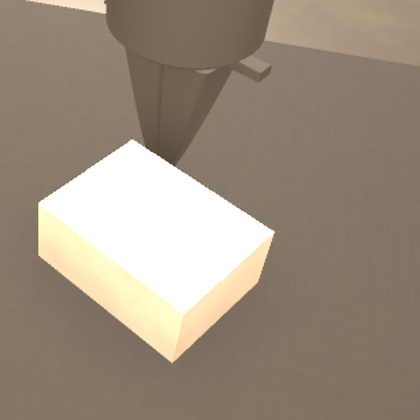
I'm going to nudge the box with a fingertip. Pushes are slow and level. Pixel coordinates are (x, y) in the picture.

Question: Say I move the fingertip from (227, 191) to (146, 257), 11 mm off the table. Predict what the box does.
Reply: It slides along with almost no turn.

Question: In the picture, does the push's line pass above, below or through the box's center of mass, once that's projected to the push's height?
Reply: Through it
